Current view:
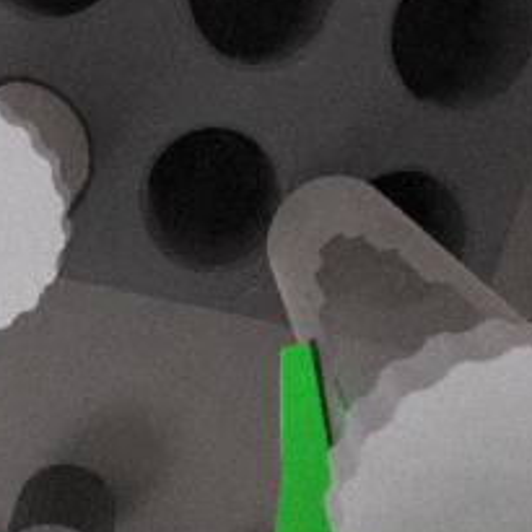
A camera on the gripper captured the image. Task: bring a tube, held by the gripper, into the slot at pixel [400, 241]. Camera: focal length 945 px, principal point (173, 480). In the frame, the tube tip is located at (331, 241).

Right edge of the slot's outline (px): (467, 241)
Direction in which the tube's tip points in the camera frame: [0.01, -0.44, 0.90]
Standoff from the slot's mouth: 1 mm
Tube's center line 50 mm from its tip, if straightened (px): (389, 328)
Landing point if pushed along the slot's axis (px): (330, 240)
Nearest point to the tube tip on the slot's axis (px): (402, 242)
